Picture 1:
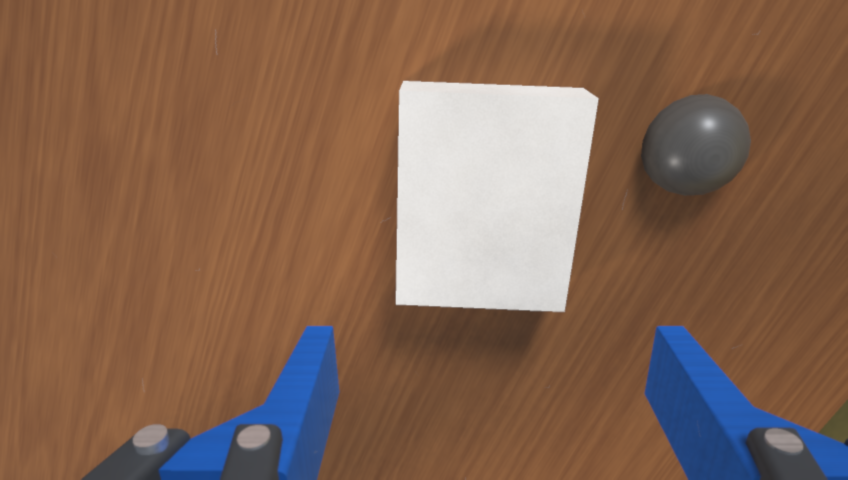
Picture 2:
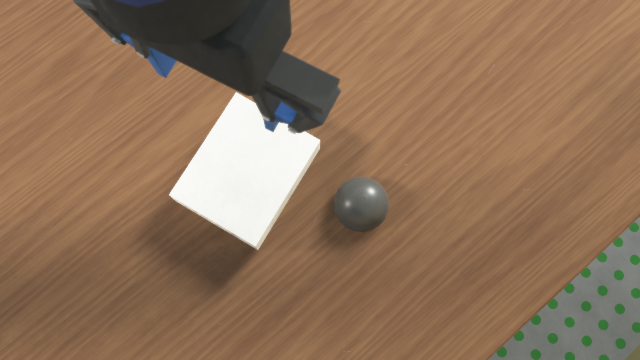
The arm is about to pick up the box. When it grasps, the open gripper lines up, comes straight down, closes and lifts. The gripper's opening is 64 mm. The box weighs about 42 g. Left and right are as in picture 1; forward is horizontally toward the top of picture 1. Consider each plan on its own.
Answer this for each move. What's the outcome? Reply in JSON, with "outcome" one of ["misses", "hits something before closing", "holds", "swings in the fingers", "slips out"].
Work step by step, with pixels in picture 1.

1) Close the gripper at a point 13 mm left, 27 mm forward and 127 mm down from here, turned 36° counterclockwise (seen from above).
Open fingertips: (373, 155) and (503, 56)
Their height above the table: 17 mm
Way in: clear.
The fingers overlap it by 8 mm from their tips.
They meet a corner or a slope.
That's too steep for friction to hold.
Answer: {"outcome": "slips out"}

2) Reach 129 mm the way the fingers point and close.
Open fingertips: (389, 173) and (543, 172)
Their height above the table: 15 mm
Way in: a finger hits the box at (550, 158).
Answer: {"outcome": "hits something before closing"}
